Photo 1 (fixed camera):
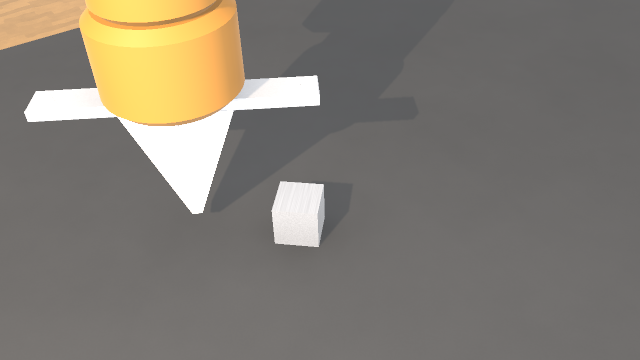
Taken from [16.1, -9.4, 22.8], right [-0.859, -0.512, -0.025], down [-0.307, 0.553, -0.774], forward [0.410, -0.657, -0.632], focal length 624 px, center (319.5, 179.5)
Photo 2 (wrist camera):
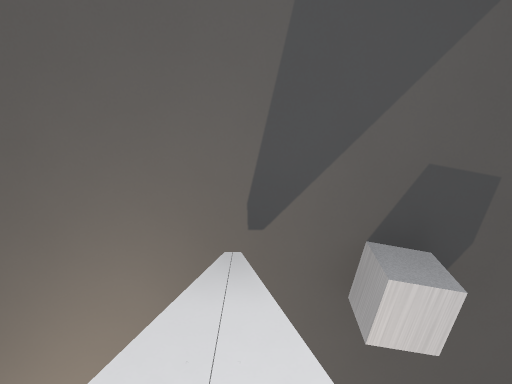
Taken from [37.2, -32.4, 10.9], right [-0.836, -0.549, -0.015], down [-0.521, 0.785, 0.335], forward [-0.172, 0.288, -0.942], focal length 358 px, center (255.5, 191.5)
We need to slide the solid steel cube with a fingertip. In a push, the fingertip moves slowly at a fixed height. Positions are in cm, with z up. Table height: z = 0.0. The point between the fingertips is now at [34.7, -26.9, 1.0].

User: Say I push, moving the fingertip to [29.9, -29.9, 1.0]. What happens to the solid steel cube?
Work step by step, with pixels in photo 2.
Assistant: The push goes from [233, 263] to [412, 268].
In photo 2, it goes mostly right.
The center of mass is at [400, 295]. Projected to the push's height, it's at [398, 291].
The push's line passes above the center of mass.
Pushing right, above the center of mass, turns it clockwise.
Answer: It slides, and turns clockwise by about 45° (seen from above).
